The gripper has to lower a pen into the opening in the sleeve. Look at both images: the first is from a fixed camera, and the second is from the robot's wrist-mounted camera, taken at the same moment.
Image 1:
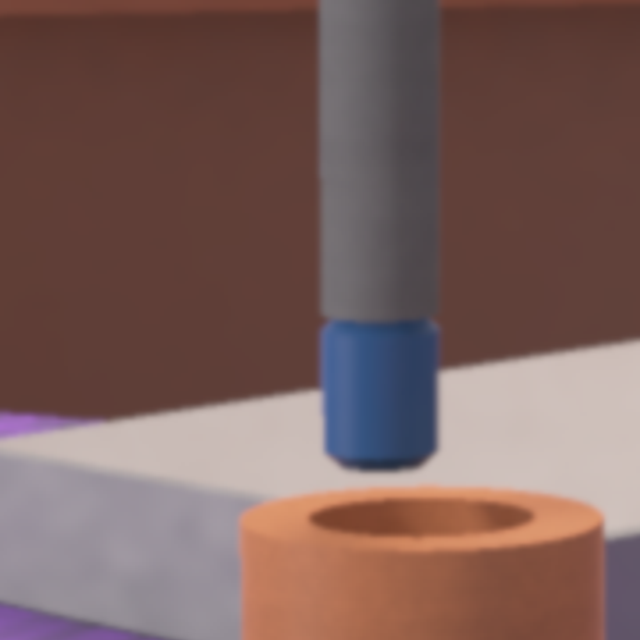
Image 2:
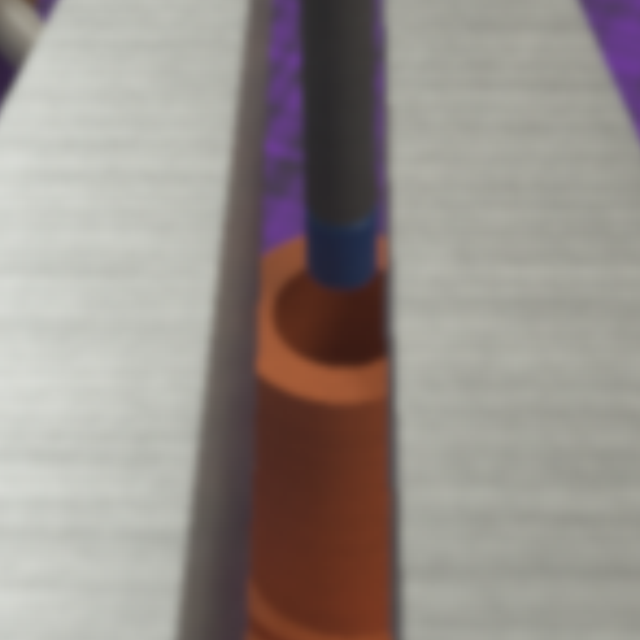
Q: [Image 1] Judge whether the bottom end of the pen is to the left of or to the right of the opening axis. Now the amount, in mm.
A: 2 mm left

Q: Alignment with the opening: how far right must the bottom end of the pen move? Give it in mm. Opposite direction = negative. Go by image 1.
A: 2

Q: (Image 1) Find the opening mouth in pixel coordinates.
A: (421, 517)

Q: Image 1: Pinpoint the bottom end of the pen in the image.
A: (381, 465)

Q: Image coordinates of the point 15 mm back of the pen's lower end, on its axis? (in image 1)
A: (380, 225)

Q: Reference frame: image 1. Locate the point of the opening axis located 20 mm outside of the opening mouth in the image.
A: (419, 196)

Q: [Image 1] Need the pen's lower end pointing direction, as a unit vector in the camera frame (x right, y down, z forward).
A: [0.02, 0.98, 0.18]

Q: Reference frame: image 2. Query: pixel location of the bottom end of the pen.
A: (341, 270)

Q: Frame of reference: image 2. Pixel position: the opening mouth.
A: (342, 312)

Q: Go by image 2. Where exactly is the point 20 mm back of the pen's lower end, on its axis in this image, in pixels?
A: (339, 116)

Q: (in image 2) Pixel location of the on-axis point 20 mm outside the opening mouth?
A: (340, 159)

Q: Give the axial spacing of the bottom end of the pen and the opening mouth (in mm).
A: 3

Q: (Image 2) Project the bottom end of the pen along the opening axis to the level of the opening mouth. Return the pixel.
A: (342, 293)

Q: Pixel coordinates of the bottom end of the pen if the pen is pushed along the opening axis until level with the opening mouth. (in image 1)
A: (381, 517)
